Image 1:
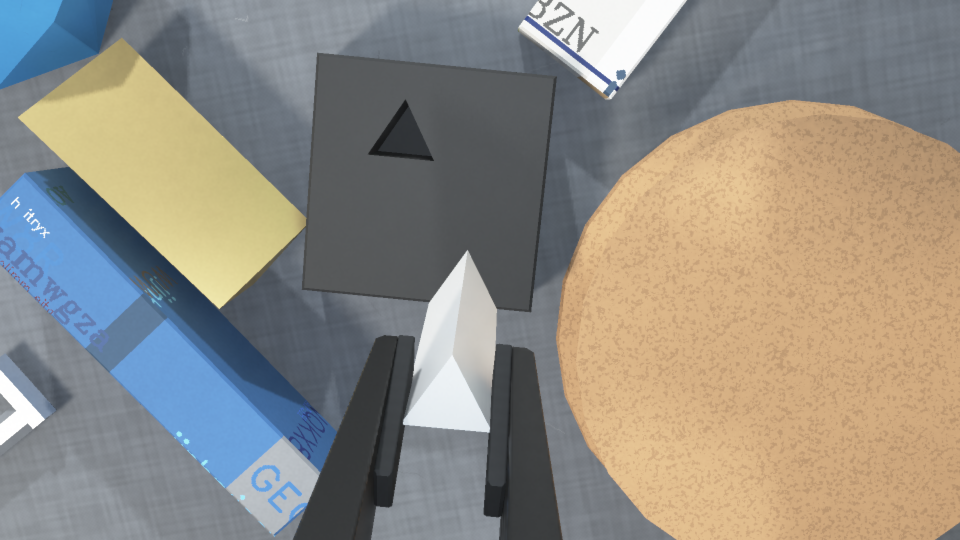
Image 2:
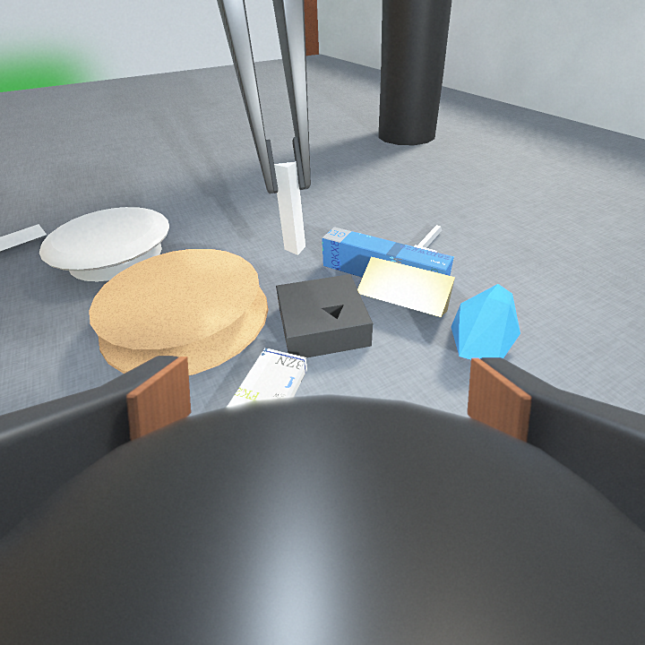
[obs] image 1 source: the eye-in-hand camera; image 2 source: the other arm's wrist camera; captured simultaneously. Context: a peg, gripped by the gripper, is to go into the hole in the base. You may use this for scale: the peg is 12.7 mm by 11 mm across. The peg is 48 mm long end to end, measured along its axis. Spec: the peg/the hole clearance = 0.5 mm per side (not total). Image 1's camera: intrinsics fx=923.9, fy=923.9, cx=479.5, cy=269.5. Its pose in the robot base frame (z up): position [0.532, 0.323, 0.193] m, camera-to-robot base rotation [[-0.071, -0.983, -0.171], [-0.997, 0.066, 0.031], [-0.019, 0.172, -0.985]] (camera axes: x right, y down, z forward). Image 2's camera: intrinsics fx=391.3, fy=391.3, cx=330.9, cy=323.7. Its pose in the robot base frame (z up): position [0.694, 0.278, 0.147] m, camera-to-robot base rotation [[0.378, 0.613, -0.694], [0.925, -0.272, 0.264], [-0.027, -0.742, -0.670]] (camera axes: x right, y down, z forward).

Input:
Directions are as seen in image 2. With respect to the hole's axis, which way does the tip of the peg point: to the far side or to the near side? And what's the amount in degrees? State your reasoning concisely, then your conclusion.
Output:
Tip at (296, 250)
30 mm back along its center line: (289, 198)
If it were straight, that would be at (291, 201)
The difference has a component of 3.4 px to the far side
At about 0.8 px/mm, that's 3.4 / 0.8 = 4.2 mm
Its rear end leans asin(4.2 / 30) = 8° that way, so its tip points to the near side
Final answer: near side, 8 deg

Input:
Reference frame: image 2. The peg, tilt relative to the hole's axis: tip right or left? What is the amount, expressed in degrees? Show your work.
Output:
Tip at (296, 250)
30 mm back along its center line: (289, 198)
If it were straight, that would be at (291, 201)
The difference has a component of 1.3 px left
At about 1.85 px/mm, that's 1.3 / 1.85 = 0.7 mm
Its rear end leans asin(0.7 / 30) = 1° that way, so its tip points right
Final answer: right, 1 deg

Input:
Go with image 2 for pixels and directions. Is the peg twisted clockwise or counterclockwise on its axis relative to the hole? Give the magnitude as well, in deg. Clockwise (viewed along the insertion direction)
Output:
counterclockwise, 1 deg

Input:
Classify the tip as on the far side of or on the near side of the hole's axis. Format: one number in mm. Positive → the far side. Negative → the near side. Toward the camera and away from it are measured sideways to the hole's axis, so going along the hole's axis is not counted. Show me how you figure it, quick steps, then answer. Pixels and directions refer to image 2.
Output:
Tip at (296, 250), hole at (334, 310)
Gap along the axis ≈ 29.6 mm
Pushed straight in, it lands at (300, 290)
Its miss has a component of 22.3 px to the far side
Scale that way ≈ 1.01 px/mm
Offset = 22.3 / 1.01 = 22.1 mm
Final answer: 22.1
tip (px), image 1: (464, 287)
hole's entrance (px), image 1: (402, 138)
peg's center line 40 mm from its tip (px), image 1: (451, 379)
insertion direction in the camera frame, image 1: [0.02, -0.17, 0.98]
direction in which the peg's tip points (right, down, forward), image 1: [0.03, -0.31, 0.95]
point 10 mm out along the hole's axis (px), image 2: (333, 297)
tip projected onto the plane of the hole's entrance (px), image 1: (469, 261)

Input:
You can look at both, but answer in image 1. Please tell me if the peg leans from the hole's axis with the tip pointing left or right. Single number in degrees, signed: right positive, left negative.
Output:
1
